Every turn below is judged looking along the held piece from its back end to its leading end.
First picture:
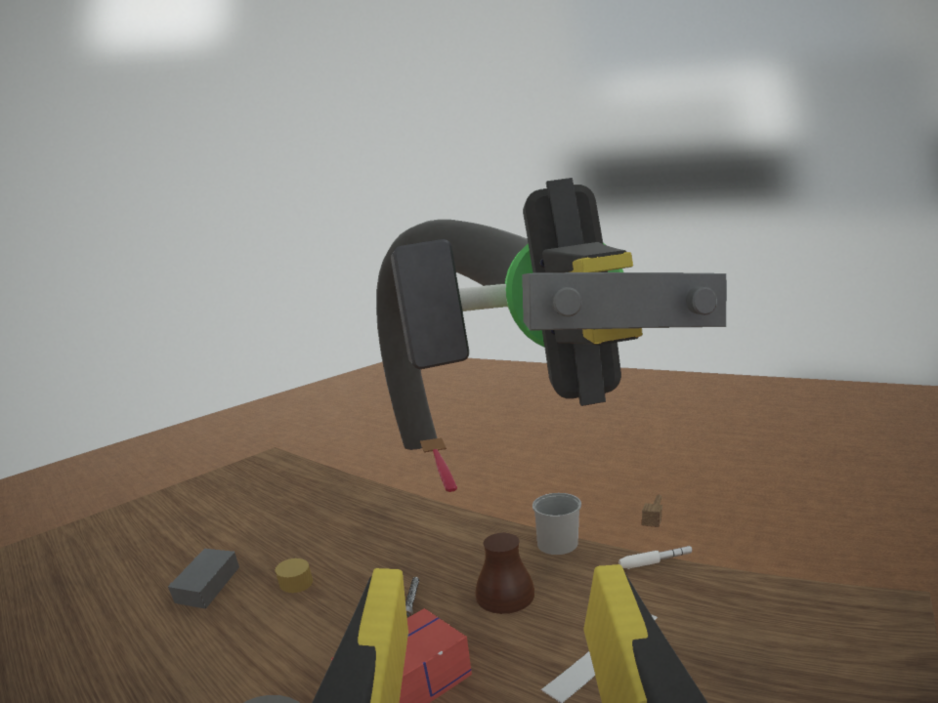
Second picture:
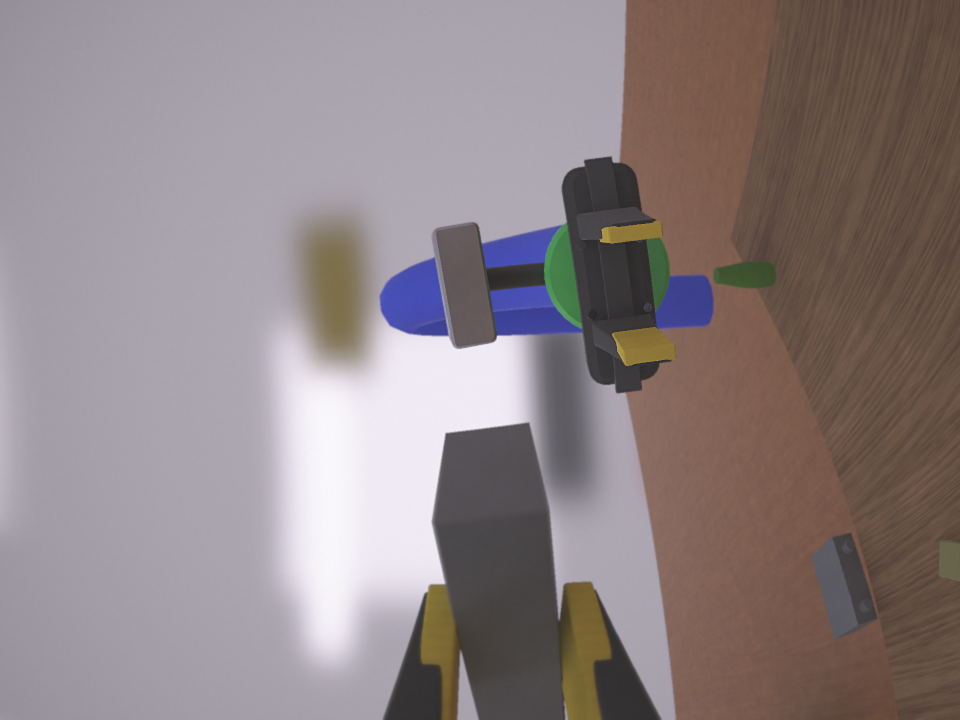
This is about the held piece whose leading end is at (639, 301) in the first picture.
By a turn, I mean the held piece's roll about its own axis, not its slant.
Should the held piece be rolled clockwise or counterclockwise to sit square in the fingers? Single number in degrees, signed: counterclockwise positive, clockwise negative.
-8
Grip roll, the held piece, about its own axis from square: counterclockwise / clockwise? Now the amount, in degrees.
8° counterclockwise
